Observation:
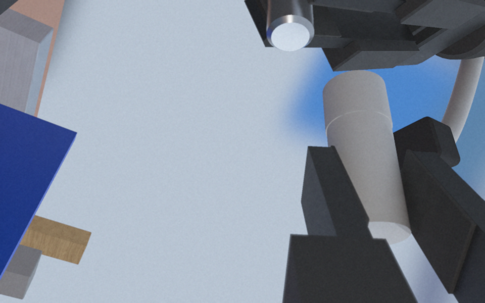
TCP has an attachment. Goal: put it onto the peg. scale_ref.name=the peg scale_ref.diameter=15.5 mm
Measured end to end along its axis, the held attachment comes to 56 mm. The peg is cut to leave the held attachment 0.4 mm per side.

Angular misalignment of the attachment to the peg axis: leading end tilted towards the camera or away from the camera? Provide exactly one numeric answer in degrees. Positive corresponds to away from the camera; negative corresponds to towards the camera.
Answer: 1
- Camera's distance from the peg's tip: 13.7 cm
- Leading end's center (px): x=353, y=90

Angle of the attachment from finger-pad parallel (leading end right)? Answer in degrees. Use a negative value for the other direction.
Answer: 0
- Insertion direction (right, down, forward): [0.04, -0.86, 0.51]
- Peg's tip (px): x=290, y=37
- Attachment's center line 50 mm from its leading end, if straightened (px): x=369, y=218

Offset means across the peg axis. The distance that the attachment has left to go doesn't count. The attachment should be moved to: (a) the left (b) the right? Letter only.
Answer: a

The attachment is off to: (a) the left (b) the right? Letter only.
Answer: b
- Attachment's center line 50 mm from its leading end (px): x=370, y=217

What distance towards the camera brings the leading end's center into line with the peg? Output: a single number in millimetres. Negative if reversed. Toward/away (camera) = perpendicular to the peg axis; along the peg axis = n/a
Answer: 27.6
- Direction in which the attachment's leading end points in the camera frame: [0.04, -0.85, 0.52]
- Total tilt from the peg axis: 1 deg
